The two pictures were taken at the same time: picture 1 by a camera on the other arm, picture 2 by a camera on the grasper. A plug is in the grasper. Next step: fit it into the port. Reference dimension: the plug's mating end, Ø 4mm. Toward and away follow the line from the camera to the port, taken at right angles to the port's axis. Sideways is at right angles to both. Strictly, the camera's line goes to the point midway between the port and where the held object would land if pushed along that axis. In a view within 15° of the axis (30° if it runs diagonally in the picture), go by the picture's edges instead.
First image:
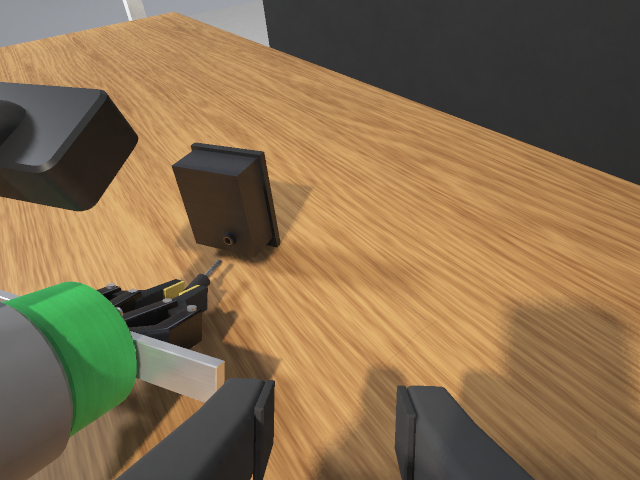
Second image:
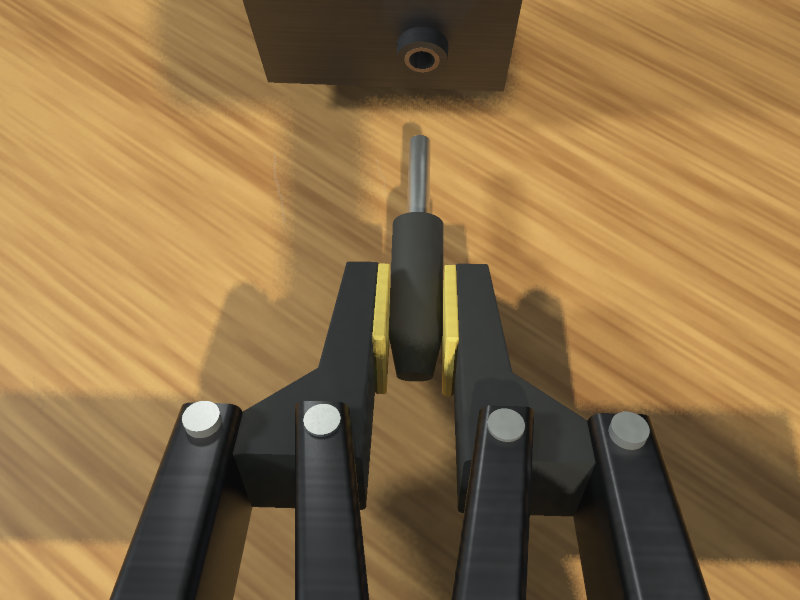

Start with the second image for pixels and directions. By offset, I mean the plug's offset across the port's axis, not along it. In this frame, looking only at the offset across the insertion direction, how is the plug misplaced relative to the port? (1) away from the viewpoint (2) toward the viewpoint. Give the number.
1
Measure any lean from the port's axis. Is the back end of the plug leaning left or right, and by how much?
Right, 2°
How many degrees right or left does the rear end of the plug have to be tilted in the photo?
2° left.
